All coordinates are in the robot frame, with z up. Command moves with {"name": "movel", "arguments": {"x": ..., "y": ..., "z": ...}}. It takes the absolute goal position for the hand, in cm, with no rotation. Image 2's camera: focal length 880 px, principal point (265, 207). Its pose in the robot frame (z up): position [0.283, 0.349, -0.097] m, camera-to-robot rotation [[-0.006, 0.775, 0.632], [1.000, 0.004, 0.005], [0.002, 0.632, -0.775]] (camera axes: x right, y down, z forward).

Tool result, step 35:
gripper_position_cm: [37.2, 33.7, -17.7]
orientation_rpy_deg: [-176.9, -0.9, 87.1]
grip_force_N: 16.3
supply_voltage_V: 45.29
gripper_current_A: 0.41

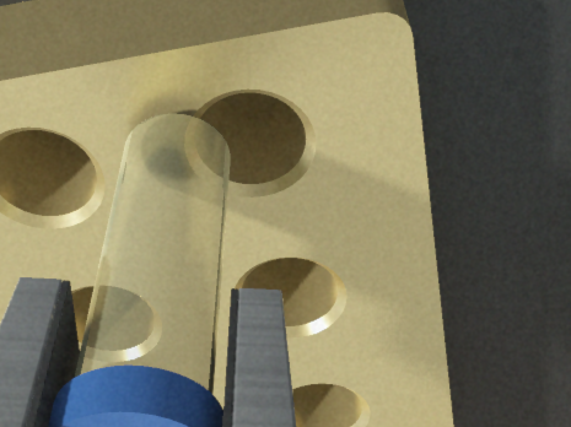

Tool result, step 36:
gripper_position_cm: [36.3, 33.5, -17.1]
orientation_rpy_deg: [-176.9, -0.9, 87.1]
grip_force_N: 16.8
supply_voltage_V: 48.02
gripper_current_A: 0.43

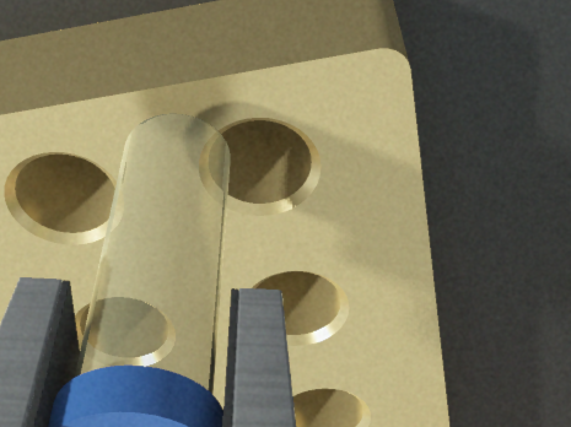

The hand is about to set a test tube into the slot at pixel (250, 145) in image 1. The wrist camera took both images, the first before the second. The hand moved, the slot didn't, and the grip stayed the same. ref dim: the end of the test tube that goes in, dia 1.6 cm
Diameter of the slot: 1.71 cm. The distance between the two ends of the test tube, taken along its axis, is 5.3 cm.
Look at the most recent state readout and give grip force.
16.8 N
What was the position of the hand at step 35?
[37.2, 33.7, -17.7]
